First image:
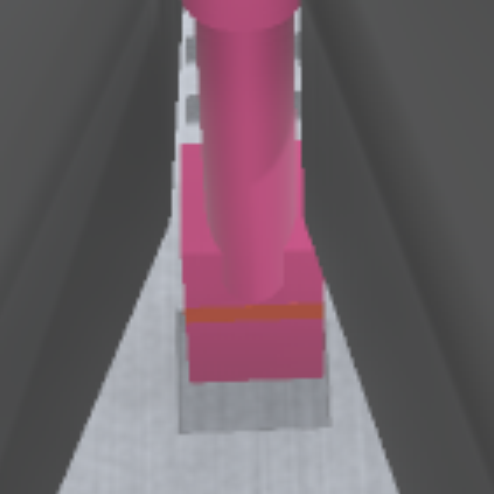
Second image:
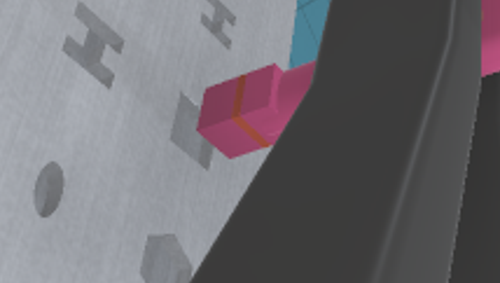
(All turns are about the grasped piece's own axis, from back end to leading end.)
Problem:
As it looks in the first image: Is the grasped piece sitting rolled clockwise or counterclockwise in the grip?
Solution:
Counterclockwise
